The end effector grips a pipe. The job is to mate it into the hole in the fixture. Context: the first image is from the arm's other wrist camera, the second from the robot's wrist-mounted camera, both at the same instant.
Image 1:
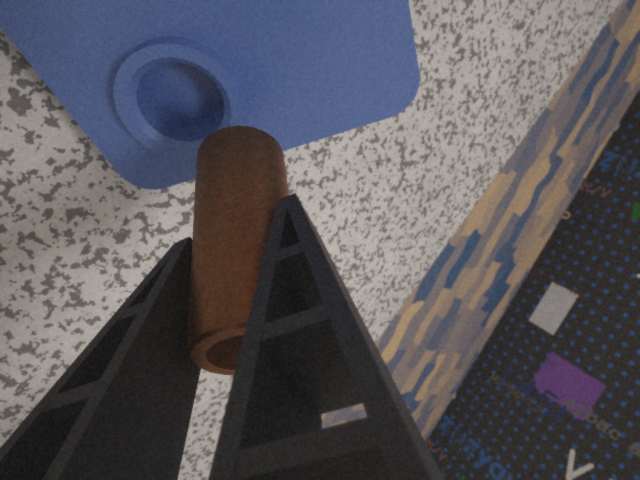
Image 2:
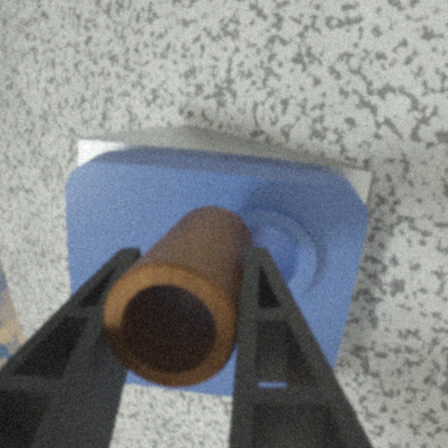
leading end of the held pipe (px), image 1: [241, 161]
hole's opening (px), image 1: [180, 107]
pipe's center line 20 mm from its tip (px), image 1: [243, 217]
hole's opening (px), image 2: [260, 263]
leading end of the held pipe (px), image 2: [211, 246]
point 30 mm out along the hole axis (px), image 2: [258, 311]
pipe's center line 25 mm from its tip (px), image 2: [196, 275]
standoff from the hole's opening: 18.0 mm
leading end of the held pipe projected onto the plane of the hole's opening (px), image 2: [218, 224]
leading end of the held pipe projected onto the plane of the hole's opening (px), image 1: [244, 126]
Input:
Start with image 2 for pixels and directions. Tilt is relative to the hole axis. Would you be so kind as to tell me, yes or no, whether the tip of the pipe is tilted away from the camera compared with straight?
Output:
Yes
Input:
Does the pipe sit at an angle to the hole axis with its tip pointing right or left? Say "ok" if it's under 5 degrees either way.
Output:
ok
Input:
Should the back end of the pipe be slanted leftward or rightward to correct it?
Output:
It should be slanted rightward.
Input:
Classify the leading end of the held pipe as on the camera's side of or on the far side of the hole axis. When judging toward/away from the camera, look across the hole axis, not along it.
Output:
camera's side
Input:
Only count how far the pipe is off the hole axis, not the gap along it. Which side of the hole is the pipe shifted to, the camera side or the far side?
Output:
The camera side, 10.7 mm.
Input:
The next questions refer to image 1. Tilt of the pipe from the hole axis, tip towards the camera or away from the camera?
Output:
towards
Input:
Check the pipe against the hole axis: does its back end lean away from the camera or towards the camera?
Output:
away
